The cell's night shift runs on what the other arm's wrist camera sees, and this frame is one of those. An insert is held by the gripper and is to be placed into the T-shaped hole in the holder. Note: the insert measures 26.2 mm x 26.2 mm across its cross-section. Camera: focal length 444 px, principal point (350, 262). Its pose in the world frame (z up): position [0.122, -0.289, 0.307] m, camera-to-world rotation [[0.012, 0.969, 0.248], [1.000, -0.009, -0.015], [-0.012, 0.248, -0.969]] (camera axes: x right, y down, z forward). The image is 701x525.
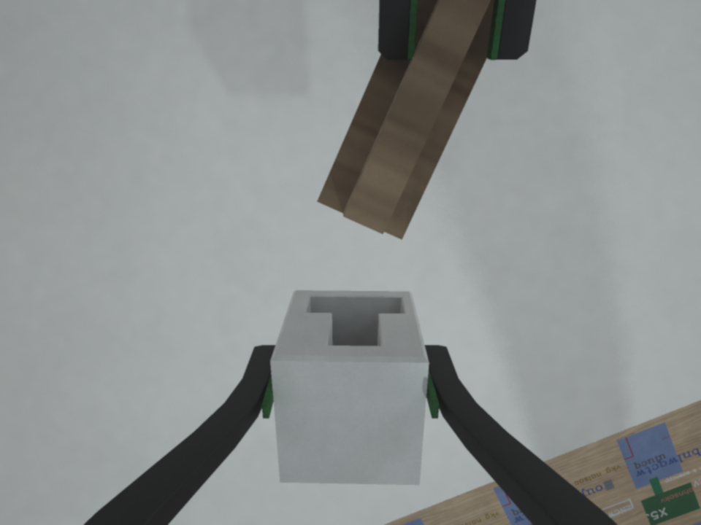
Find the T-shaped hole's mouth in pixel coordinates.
(354, 317)

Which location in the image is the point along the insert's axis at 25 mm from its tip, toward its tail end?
(400, 134)

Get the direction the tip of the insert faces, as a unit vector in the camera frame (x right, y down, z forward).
[-0.41, 0.90, 0.13]

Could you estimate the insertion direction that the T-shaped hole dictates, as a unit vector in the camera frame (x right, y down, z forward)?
[0.00, 0.93, 0.37]

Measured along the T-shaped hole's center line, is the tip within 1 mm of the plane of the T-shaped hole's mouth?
no

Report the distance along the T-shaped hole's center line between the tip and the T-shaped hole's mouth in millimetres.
30.0 mm

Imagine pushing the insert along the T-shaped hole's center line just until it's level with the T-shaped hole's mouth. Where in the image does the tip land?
(359, 320)

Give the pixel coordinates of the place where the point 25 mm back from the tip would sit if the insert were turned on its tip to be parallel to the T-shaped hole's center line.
(361, 125)

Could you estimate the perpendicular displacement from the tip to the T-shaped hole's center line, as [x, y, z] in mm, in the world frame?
[-0.2, -1.4, -1.5]

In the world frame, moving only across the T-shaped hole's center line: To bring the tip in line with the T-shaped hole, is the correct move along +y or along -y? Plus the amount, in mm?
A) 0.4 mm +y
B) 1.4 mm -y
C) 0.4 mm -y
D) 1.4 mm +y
B

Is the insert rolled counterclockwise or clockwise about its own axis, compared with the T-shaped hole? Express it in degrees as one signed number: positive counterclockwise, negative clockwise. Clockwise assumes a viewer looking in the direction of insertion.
0.0

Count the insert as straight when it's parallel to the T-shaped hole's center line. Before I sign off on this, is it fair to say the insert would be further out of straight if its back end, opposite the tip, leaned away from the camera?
Yes

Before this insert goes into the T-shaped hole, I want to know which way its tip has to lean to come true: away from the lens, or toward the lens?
Away from the lens

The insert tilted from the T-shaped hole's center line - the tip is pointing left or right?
left

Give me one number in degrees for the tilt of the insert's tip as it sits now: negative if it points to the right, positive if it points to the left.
+24.0°

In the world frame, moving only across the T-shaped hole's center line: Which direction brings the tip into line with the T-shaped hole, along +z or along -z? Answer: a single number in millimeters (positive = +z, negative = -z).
-1.5

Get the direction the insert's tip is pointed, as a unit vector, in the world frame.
[0.90, -0.42, 0.10]
